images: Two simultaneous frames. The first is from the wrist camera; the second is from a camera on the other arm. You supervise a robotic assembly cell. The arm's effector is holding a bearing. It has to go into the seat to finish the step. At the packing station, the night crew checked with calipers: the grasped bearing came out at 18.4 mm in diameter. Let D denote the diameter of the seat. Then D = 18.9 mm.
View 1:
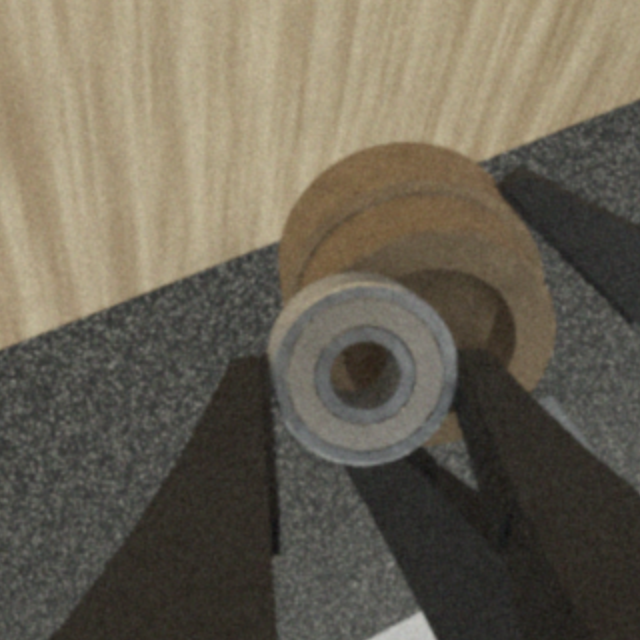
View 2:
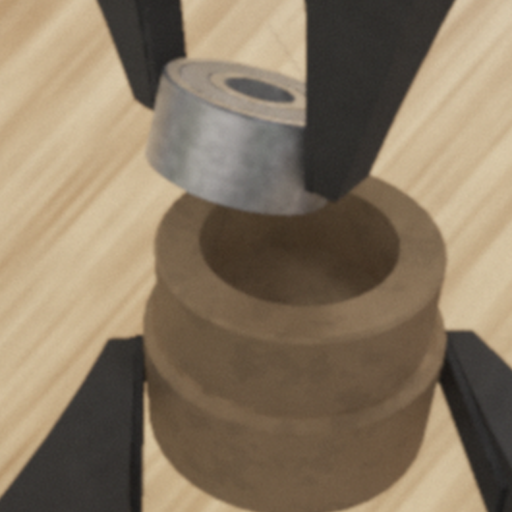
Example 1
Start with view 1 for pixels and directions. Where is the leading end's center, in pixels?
[353, 358]
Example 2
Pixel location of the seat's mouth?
[429, 346]
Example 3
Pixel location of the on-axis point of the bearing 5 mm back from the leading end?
[360, 368]
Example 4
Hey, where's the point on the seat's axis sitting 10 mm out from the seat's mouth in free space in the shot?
[447, 397]
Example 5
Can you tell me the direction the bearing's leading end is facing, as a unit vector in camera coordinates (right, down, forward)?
[-0.02, -0.19, 0.98]
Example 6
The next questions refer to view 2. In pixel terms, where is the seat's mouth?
[298, 239]
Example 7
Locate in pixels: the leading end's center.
[236, 172]
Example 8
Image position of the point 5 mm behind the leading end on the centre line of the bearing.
[250, 124]
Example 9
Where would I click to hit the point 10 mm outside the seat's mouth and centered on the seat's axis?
[306, 149]
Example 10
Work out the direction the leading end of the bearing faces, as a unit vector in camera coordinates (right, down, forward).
[-0.22, 0.85, 0.49]
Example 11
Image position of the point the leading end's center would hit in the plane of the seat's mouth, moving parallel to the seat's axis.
[236, 199]
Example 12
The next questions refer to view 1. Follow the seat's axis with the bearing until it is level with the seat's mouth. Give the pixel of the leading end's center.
[350, 343]
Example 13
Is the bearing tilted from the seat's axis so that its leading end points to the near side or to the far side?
far side
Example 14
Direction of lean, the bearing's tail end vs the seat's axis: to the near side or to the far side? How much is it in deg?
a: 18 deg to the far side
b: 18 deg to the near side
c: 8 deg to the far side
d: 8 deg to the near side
b
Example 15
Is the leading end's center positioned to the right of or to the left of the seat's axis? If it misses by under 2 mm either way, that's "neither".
left
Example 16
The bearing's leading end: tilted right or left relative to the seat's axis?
left
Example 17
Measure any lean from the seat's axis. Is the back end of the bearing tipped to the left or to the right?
right
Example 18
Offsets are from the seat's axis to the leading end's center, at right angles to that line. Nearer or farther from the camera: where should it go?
farther
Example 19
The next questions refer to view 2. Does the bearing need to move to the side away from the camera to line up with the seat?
No
